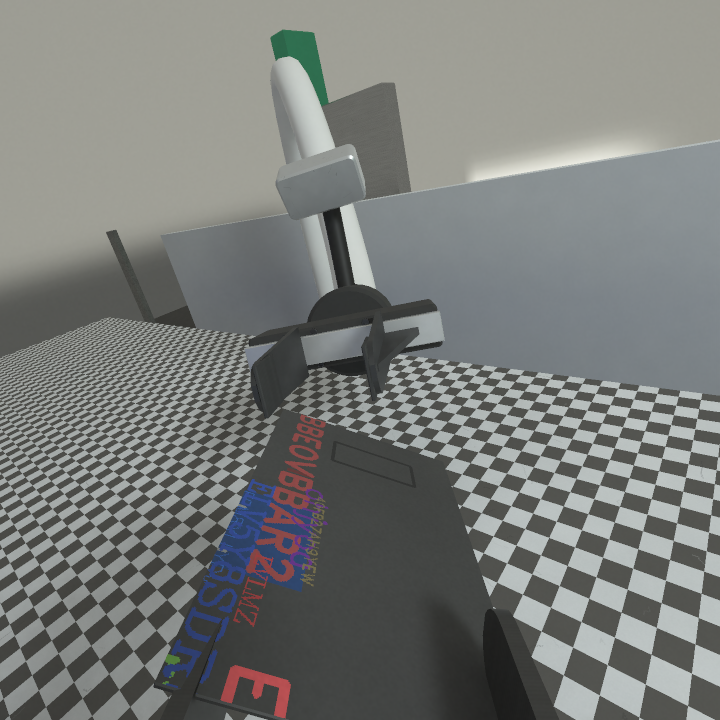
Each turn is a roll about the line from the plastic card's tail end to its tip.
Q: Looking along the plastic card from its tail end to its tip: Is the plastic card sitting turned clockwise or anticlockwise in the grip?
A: clockwise
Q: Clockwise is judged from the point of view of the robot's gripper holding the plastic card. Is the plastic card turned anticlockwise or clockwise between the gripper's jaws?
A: clockwise
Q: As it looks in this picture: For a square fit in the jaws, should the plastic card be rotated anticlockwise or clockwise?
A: anticlockwise
